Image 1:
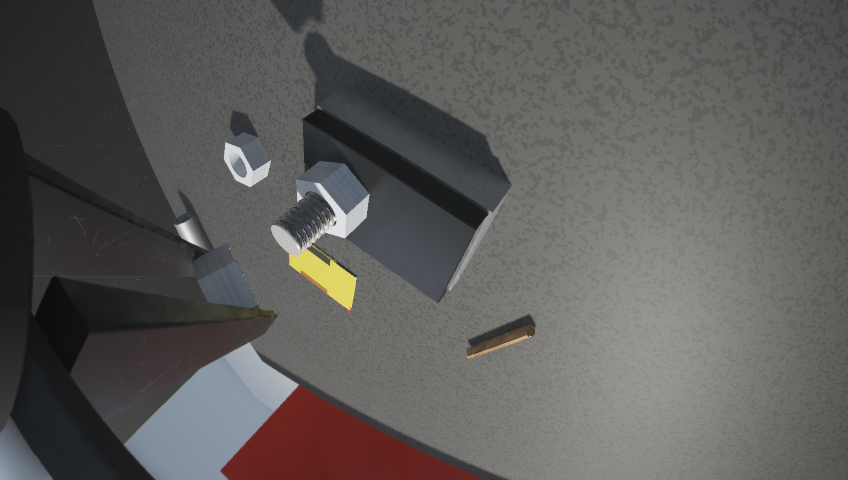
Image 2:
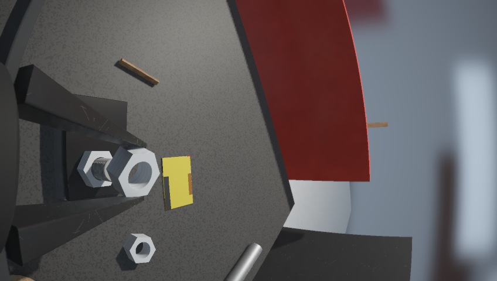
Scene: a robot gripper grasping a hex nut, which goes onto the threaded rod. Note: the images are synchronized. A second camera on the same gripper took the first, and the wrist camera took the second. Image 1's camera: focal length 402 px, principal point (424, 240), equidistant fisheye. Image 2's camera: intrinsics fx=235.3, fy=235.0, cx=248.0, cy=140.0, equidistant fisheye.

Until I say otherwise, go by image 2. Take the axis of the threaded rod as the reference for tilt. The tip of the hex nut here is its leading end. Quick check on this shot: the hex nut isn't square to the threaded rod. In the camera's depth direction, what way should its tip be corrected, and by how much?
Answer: Away from the camera, 4°
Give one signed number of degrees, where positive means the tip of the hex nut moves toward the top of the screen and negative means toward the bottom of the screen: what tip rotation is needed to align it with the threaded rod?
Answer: -18
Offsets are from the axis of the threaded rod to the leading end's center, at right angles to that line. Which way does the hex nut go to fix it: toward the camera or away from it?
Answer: Away from the camera, 4.7 mm.
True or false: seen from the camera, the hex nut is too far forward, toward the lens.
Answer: True
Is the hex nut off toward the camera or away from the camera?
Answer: toward the camera
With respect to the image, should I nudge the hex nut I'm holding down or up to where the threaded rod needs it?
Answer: down
